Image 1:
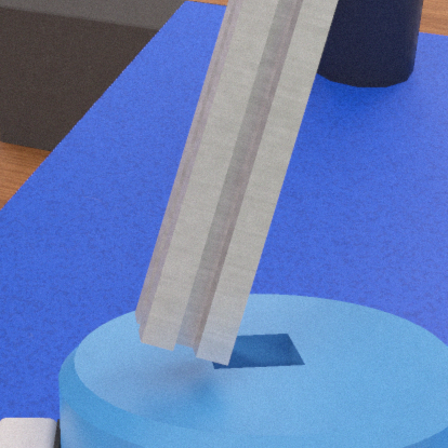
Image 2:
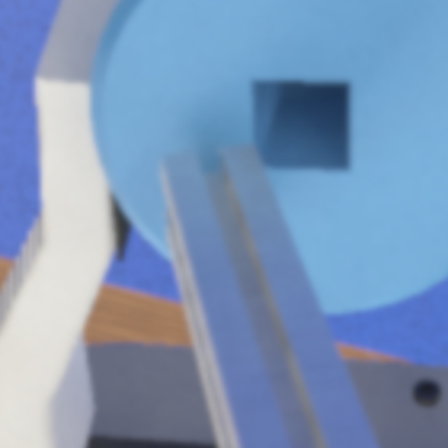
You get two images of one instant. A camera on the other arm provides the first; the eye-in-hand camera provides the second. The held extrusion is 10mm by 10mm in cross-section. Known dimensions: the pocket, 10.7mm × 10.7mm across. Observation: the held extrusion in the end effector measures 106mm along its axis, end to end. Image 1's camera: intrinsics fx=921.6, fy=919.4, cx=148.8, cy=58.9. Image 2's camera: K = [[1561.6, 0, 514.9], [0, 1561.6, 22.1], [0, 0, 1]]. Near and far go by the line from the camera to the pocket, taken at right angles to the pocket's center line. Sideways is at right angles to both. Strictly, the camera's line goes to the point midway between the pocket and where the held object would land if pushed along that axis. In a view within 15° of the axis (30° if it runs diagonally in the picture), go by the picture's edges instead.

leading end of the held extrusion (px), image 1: (179, 338)
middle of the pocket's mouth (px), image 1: (252, 350)
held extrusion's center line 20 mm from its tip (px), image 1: (229, 172)
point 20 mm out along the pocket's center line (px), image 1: (249, 188)
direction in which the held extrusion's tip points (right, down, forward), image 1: [-0.29, 0.96, 0.02]
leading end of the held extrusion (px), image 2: (210, 191)
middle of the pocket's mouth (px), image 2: (301, 125)
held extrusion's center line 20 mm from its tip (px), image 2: (238, 278)
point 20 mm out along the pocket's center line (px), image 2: (274, 209)
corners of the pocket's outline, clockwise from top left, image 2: (251, 79), (350, 82), (350, 171), (253, 168)
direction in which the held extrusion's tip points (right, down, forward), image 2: [-0.31, -0.33, 0.89]
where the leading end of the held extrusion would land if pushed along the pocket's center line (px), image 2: (217, 174)
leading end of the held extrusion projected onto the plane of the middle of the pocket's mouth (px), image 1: (180, 373)
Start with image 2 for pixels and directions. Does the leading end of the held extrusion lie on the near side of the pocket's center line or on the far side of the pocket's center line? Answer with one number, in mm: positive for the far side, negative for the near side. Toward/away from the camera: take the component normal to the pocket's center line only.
9.0
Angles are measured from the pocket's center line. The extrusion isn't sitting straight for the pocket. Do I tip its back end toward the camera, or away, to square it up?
Away
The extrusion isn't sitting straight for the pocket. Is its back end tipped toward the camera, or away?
Toward
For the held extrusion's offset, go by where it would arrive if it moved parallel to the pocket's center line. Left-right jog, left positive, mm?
-6.7 mm
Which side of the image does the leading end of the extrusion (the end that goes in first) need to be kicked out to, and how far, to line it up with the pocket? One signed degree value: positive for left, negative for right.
-16.9°
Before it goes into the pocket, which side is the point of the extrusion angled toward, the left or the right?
It's angled toward the left.
